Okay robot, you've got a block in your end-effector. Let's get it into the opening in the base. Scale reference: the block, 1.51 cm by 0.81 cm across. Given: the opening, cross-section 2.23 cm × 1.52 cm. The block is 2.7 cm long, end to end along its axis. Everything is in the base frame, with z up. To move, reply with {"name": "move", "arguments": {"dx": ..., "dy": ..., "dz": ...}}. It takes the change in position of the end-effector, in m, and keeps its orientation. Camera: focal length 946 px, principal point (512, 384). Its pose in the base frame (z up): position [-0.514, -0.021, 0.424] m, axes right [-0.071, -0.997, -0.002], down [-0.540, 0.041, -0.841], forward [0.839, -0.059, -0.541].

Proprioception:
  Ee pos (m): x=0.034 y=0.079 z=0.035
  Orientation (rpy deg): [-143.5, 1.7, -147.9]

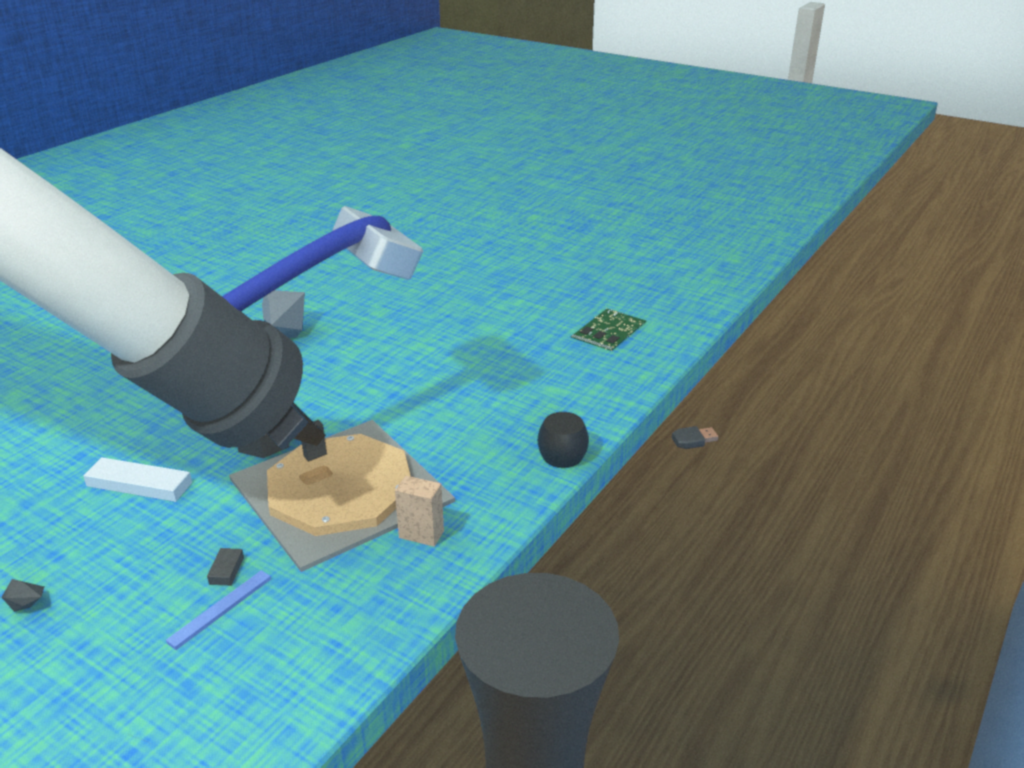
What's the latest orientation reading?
[-143.5, 1.7, -147.9]
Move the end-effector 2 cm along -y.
{"name": "move", "arguments": {"dx": 0.000, "dy": -0.020, "dz": 0.000}}
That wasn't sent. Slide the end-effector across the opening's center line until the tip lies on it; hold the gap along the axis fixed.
{"name": "move", "arguments": {"dx": -0.001, "dy": 0.001, "dz": 0.000}}
